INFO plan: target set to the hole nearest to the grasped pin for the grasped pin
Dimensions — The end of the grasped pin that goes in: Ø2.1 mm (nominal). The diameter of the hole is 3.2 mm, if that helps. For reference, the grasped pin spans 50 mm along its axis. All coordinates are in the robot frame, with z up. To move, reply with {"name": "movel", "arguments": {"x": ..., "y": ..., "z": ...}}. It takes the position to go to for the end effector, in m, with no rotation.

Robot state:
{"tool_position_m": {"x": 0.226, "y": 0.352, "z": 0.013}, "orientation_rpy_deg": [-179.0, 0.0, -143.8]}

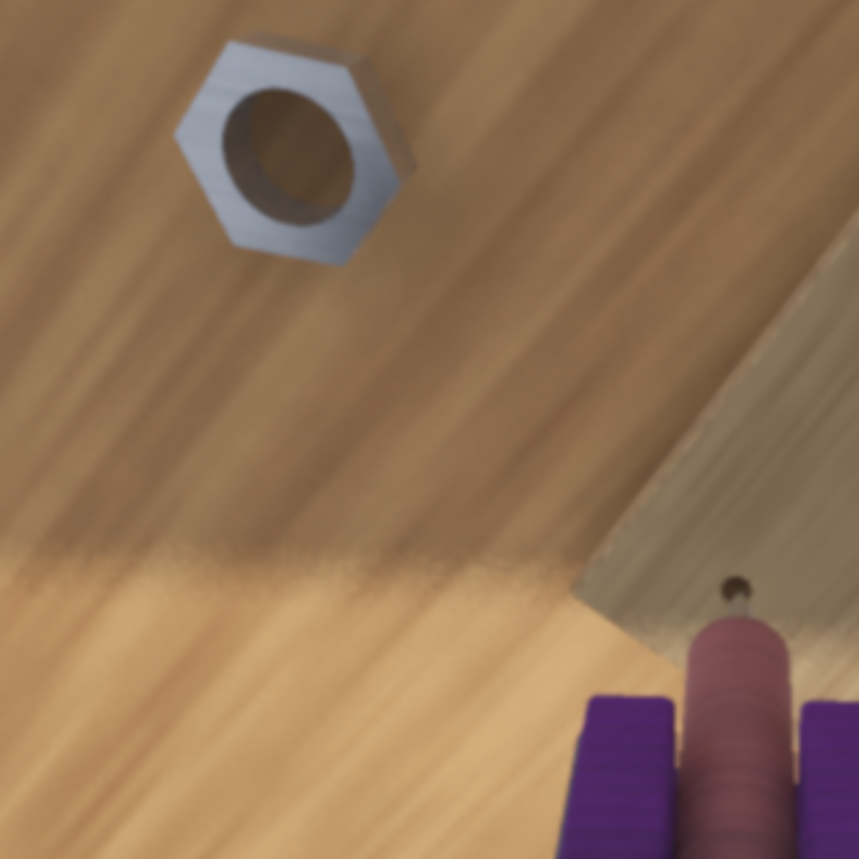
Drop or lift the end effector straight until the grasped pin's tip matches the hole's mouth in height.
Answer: {"name": "movel", "arguments": {"x": 0.226, "y": 0.352, "z": 0.011}}

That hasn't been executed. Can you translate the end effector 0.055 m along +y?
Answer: {"name": "movel", "arguments": {"x": 0.226, "y": 0.407, "z": 0.013}}
